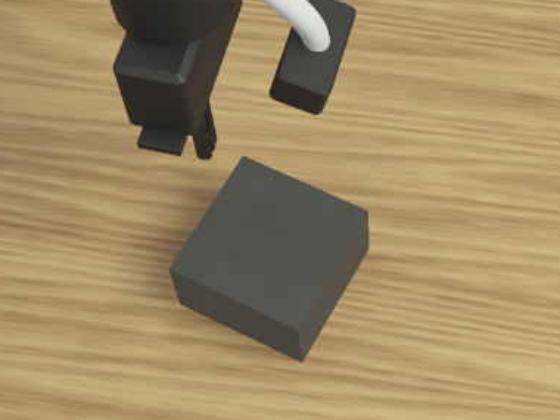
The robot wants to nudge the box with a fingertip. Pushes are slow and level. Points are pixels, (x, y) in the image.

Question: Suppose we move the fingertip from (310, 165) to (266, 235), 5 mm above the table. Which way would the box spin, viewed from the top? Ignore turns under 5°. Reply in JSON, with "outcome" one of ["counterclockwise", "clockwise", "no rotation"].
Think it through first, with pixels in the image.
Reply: In the image, it goes mostly down.
The center of mass is at (272, 258). Projected to the push's height, it's at (274, 272).
The push's line passes left of the center of mass.
Pushing down, left of the center of mass, turns it counterclockwise.
Answer: {"outcome": "counterclockwise"}
